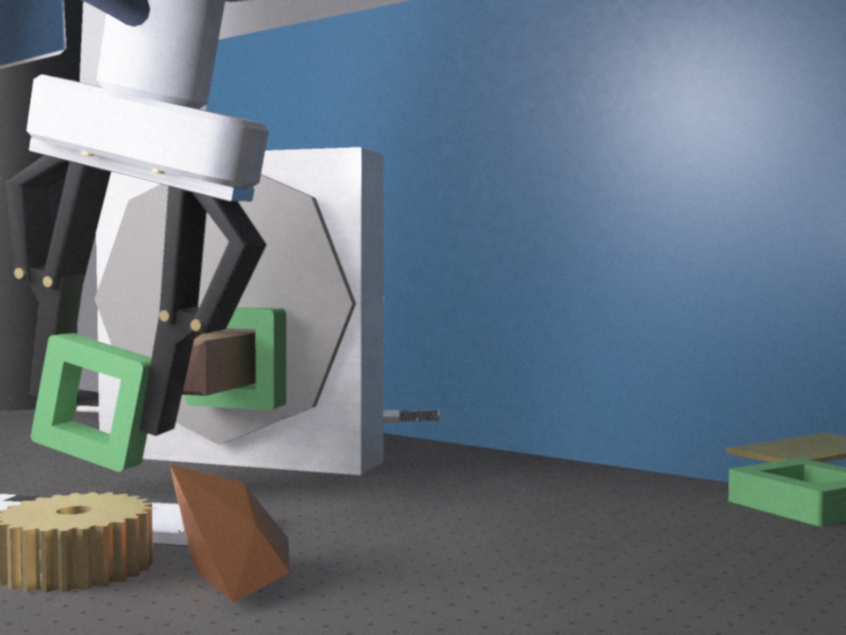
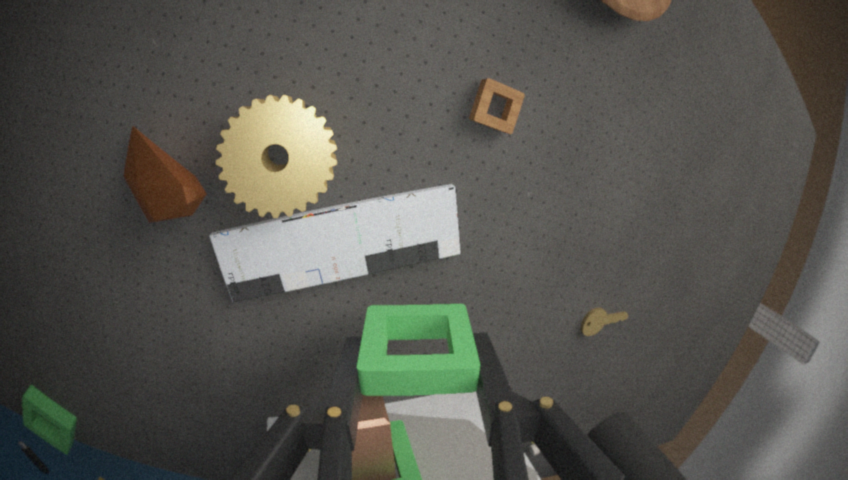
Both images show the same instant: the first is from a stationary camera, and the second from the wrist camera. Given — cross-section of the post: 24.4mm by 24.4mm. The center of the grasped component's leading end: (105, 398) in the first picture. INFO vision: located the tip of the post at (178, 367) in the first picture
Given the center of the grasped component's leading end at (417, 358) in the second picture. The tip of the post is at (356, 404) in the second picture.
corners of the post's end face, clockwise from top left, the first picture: (158, 343), (199, 345), (199, 391), (158, 389)
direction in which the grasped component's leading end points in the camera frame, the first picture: [0.30, -0.05, 0.95]
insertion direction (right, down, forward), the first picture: [0.30, -0.05, 0.95]
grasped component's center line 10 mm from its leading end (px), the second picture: (417, 341)
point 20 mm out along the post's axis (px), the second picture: (351, 371)
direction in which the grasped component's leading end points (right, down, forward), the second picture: [0.00, 0.93, 0.37]
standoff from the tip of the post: 9.2 mm
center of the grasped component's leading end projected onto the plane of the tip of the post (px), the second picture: (418, 372)
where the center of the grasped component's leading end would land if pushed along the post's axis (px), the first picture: (118, 395)

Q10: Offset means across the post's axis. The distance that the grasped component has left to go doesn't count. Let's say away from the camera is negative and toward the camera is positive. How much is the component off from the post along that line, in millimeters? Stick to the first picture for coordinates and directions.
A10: -33.2 mm

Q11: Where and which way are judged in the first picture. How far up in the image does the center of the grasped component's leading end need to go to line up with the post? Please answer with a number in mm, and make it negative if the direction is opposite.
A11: 6.9

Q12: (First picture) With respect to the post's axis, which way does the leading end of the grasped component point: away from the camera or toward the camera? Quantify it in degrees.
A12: 0.0°

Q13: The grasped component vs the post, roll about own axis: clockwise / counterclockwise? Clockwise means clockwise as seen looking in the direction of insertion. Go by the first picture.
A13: clockwise

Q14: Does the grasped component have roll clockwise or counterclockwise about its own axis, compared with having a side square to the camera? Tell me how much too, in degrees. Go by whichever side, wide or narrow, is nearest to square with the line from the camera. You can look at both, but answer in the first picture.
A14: 26.5° clockwise
